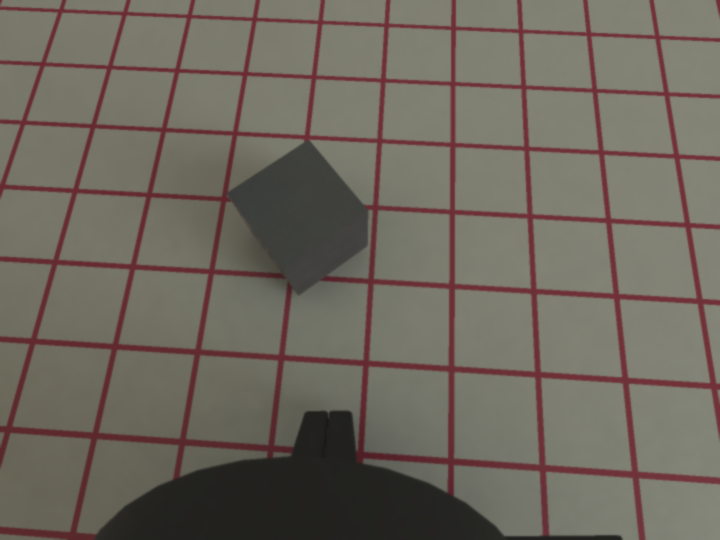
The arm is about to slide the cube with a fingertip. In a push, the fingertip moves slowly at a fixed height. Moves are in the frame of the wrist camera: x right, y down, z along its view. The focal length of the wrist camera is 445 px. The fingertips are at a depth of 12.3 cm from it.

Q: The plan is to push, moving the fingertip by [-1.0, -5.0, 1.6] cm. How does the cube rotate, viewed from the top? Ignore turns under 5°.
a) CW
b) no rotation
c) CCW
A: a

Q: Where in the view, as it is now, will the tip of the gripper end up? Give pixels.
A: [299, 238]
